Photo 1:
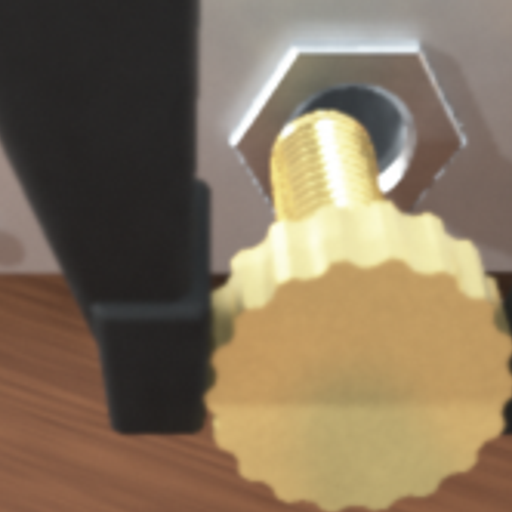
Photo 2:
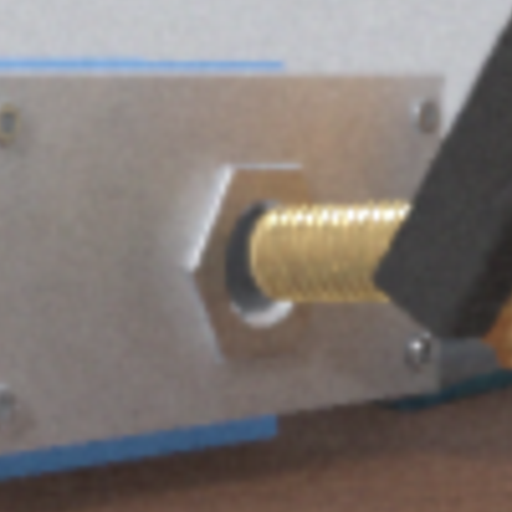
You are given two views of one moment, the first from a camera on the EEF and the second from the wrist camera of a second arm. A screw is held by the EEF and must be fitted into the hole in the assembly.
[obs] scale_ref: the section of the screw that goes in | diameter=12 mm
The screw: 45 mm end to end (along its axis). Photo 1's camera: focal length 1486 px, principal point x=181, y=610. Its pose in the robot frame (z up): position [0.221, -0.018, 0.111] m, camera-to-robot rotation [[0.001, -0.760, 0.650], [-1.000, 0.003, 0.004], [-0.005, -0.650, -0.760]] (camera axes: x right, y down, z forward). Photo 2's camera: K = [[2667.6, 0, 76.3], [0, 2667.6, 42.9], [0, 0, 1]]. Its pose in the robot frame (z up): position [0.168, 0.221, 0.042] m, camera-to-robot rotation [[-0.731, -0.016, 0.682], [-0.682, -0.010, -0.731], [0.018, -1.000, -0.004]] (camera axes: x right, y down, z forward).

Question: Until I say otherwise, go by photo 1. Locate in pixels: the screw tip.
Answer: x=321, y=158

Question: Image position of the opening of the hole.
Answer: x=348, y=144

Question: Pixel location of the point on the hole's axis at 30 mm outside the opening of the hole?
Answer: x=369, y=304

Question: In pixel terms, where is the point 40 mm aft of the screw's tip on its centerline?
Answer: x=355, y=360

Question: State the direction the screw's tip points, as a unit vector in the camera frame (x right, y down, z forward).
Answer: [-0.01, -0.70, 0.71]

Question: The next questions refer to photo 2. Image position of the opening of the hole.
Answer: x=264, y=262

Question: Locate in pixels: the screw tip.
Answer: x=279, y=255

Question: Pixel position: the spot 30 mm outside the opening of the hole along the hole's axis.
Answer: x=465, y=281

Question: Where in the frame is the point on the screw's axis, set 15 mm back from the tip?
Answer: x=379, y=252

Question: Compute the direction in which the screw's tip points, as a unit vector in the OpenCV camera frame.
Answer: [-0.74, 0.07, 0.67]

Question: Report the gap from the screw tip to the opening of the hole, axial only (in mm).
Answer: 5.0 mm

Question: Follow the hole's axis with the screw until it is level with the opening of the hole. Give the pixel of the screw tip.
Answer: x=247, y=252

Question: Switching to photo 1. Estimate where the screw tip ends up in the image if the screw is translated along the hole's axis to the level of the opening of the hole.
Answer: x=319, y=133

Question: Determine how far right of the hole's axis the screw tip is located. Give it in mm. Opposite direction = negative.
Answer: -3.2

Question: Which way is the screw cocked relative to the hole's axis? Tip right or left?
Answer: left

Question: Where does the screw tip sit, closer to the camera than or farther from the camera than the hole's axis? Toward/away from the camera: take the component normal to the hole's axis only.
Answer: closer

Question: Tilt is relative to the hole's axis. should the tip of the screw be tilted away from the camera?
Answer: no

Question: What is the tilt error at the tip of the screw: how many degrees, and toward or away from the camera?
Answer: 5° away from the camera
